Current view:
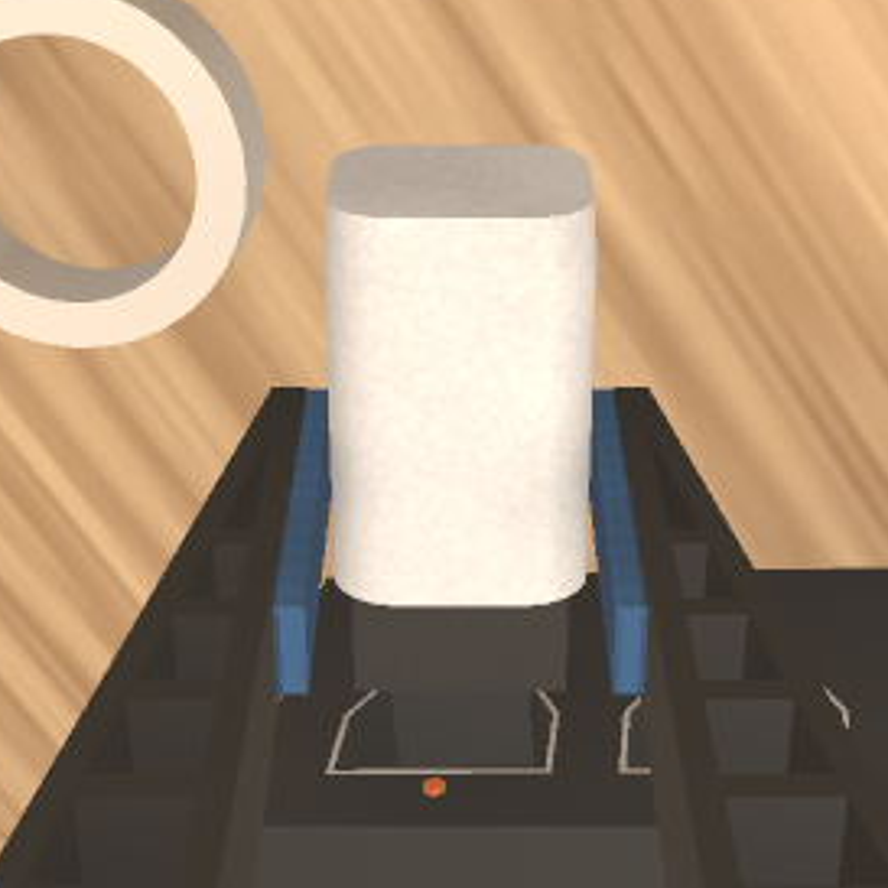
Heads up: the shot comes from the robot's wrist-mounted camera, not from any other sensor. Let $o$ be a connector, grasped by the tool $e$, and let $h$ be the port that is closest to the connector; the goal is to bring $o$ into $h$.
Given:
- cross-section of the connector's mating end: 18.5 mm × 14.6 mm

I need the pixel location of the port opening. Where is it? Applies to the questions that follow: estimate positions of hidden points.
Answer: (448, 723)
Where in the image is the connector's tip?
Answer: (460, 647)
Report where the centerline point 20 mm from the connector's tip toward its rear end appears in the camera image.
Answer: (460, 452)
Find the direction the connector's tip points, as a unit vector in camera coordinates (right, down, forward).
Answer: [0.00, 0.89, 0.46]
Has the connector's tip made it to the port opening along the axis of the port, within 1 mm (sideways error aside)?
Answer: No
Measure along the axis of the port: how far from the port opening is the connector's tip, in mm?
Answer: 6 mm
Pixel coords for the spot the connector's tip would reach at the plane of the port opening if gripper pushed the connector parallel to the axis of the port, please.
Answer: (465, 704)
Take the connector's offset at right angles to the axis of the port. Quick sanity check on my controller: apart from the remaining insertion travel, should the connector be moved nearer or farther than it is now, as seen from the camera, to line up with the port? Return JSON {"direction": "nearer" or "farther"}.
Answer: {"direction": "nearer"}
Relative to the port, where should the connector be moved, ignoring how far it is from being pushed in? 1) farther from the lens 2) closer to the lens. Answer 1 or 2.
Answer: 2
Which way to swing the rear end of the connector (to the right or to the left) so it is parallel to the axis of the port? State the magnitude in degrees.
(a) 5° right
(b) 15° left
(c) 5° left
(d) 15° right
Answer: c
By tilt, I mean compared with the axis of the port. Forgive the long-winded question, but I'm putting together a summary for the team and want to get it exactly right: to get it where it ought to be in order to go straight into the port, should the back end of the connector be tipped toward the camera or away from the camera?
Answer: Away
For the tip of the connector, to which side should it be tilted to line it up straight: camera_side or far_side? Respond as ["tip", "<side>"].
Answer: ["tip", "camera_side"]
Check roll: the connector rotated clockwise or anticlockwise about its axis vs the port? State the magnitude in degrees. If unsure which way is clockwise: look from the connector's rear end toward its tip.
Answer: 7° anticlockwise
